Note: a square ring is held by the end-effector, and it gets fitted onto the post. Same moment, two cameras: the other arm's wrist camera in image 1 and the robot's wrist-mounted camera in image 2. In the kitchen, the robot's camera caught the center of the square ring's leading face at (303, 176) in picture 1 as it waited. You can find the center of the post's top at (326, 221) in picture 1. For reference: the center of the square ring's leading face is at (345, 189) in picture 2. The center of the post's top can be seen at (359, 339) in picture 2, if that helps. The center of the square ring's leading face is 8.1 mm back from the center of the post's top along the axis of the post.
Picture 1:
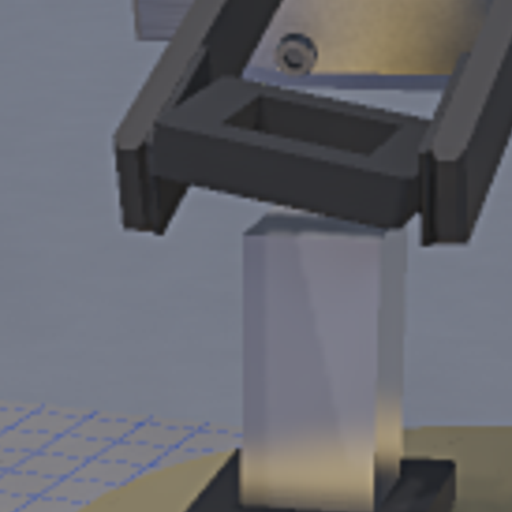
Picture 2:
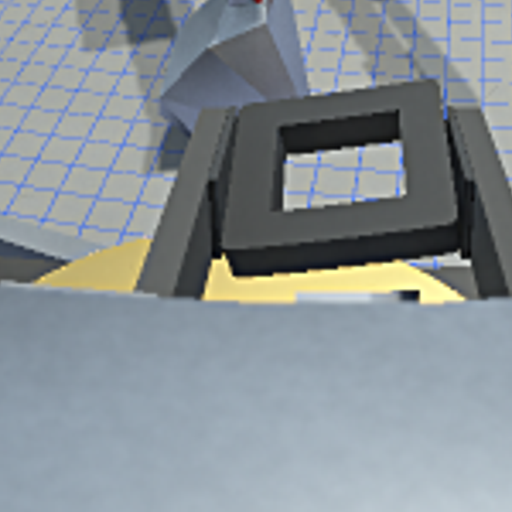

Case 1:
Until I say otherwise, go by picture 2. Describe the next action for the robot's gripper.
Tilt the square ring's back end 10° to the right, pivoting on its bottom. Shift the square ring 1.8 mm to the right and 15.9 mm nearer to the camera. Then slide it straight on.
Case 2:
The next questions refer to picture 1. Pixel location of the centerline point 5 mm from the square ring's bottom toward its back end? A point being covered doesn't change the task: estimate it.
(313, 124)
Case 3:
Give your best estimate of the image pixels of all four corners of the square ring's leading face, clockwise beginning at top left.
(144, 176), (216, 124), (454, 176), (400, 233)
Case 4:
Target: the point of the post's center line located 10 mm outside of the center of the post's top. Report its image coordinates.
(328, 122)
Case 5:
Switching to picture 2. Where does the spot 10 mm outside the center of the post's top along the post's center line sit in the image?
(360, 281)
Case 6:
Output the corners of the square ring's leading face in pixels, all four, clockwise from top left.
(248, 134), (442, 108), (463, 254), (231, 281)
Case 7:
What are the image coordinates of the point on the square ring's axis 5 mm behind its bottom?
(337, 158)
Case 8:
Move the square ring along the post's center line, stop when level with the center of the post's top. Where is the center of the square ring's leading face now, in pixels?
(345, 237)
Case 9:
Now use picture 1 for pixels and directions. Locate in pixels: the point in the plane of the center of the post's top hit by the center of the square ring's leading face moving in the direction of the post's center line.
(302, 260)
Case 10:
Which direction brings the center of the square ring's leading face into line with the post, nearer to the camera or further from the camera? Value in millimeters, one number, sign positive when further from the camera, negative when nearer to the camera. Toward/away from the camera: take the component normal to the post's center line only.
15.9
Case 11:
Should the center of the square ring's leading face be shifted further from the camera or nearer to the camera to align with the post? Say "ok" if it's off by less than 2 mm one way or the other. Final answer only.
Further
